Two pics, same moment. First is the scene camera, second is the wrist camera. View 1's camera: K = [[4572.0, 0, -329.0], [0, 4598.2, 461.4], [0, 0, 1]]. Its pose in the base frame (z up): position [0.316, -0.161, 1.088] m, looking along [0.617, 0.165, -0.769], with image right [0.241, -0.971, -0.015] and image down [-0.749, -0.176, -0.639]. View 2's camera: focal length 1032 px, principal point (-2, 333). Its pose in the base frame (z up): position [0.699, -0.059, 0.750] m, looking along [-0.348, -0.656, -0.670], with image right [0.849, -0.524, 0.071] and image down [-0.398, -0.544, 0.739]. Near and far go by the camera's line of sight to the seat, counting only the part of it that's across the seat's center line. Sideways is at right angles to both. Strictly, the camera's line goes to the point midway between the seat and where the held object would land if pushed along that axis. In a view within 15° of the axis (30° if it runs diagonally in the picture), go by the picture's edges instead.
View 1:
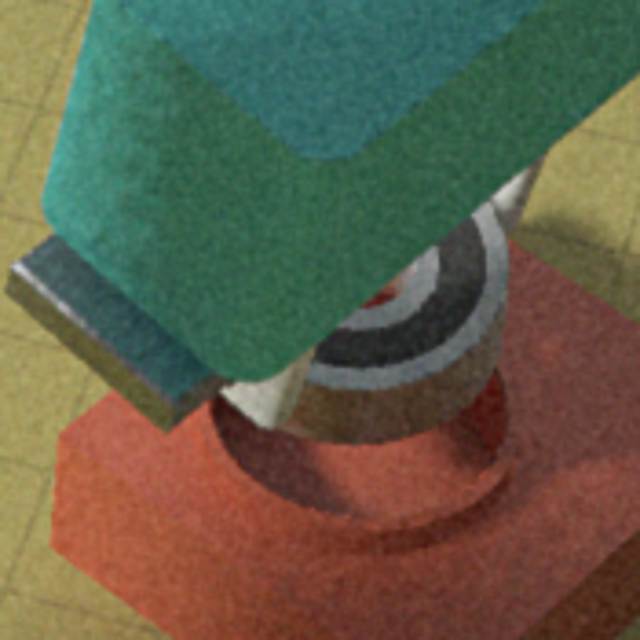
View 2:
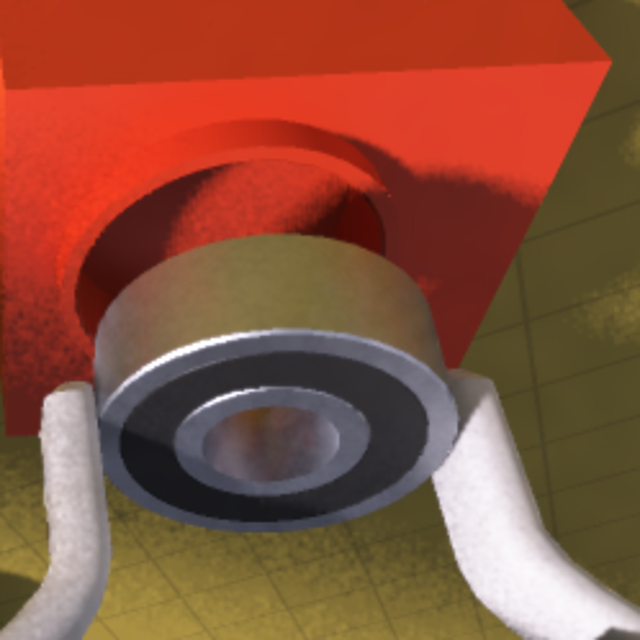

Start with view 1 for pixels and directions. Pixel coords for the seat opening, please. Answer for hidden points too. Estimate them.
(358, 402)

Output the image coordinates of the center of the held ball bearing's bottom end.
(354, 321)

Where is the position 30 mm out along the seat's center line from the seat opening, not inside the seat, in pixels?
(384, 232)

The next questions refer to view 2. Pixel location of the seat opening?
(228, 282)

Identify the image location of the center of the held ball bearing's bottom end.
(258, 351)

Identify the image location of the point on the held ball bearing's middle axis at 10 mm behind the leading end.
(267, 427)

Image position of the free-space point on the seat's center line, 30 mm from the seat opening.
(296, 498)

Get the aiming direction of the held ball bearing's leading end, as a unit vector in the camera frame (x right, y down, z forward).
[0.07, -0.76, 0.65]

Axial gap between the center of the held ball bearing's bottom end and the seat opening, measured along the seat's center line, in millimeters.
12.9 mm

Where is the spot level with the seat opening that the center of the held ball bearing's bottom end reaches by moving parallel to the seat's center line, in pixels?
(232, 268)

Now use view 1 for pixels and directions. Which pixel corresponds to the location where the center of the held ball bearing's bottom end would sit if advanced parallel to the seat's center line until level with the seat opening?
(343, 391)

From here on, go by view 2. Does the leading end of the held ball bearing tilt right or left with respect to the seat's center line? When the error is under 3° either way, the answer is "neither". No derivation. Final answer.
Right

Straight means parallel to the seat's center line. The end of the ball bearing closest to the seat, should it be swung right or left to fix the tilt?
It should be swung left.
